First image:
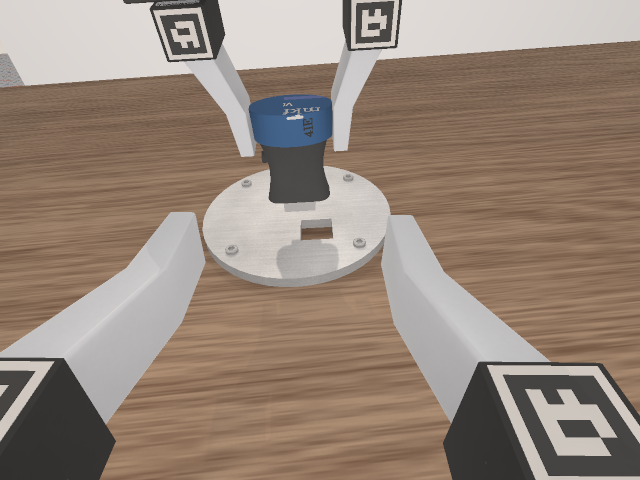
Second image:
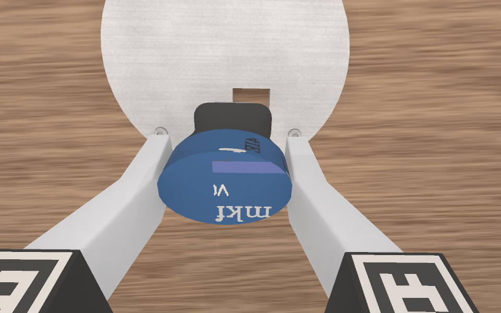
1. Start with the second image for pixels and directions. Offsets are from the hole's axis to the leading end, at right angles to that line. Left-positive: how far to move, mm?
-7 mm

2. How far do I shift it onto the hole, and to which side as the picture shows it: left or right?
7 mm to the right

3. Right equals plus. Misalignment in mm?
-7 mm
